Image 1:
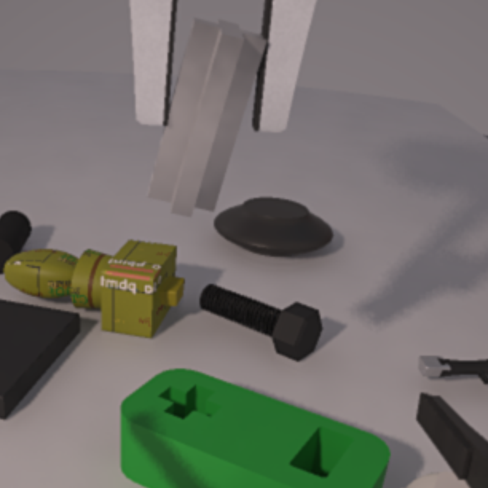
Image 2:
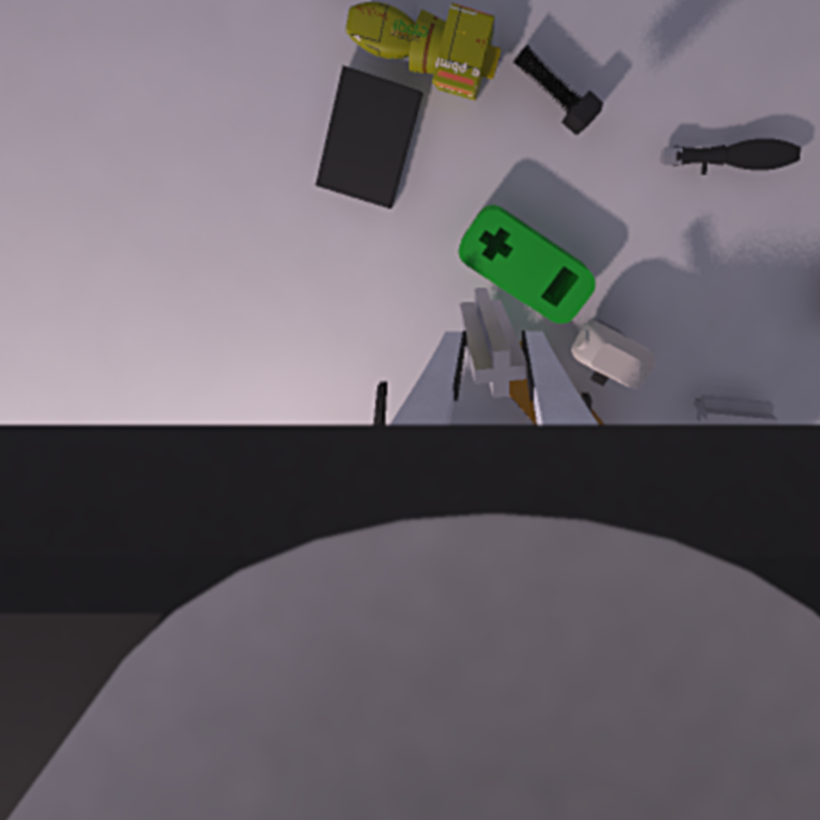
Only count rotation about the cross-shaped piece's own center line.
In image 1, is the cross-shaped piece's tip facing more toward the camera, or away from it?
Away

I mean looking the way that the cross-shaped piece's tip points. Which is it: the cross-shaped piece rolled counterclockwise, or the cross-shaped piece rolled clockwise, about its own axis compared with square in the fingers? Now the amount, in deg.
Clockwise, 1°

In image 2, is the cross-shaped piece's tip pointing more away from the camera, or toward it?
Away
